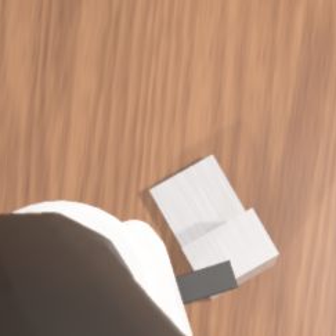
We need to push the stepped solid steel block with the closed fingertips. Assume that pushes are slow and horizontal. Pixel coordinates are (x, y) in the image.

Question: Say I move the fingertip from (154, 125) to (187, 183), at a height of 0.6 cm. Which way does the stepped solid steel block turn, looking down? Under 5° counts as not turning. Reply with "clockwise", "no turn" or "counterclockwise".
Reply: no turn
